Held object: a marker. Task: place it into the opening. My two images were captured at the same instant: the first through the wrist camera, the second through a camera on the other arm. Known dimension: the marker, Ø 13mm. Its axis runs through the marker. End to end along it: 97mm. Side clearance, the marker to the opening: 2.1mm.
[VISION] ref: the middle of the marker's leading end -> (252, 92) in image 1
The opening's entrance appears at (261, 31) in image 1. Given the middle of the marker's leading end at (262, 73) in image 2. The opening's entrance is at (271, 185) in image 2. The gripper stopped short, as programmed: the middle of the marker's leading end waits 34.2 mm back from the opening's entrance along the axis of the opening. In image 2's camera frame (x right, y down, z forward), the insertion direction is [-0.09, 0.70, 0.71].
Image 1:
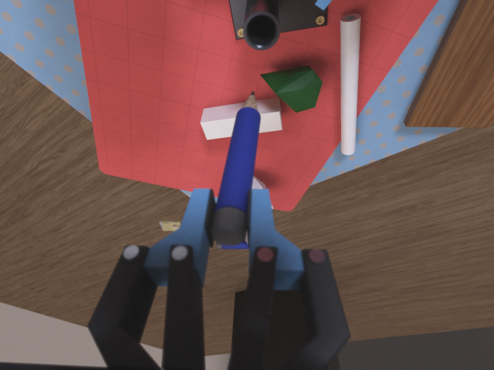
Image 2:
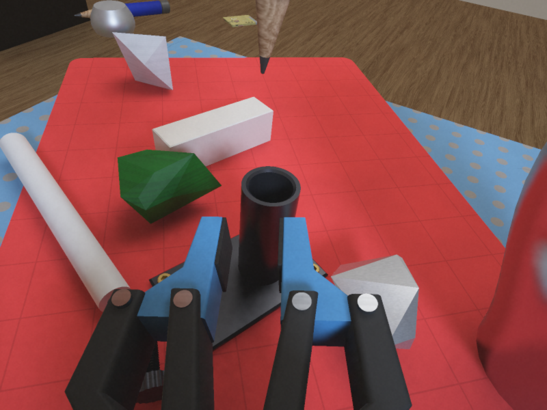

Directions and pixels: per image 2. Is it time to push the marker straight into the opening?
Not yet. Swing the marker's back end 3 deg to the left and 2 deg toward the viewer, pivoting on its leading end. Shift the marker 7 mm to the right and 19 mm toward the viewer. Then slide it straight in.
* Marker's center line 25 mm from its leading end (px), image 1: (248, 117)
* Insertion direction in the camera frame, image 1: [0.05, -0.74, 0.67]
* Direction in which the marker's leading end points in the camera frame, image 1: [0.11, -0.74, 0.66]
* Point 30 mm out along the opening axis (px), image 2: (279, 115)
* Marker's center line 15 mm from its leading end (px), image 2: (268, 27)
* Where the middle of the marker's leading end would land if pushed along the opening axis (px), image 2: (256, 152)
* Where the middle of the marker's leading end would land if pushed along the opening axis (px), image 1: (254, 64)
